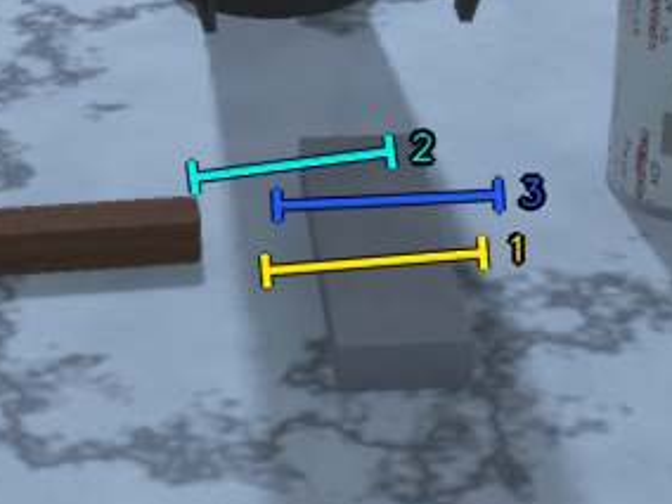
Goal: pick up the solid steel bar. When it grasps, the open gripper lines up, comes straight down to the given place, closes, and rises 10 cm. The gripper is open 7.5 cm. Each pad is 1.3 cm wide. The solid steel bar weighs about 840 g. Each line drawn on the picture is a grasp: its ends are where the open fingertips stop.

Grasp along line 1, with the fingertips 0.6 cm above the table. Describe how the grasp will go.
It's held firmly, and lifts cleanly.
